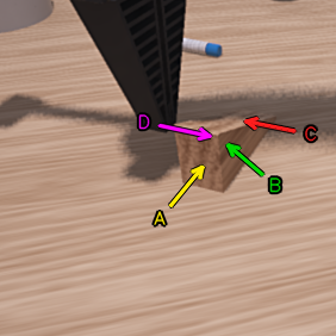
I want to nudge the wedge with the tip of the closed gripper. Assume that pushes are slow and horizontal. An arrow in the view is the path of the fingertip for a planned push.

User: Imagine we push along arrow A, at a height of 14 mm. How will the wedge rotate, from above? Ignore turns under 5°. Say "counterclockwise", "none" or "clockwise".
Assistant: none
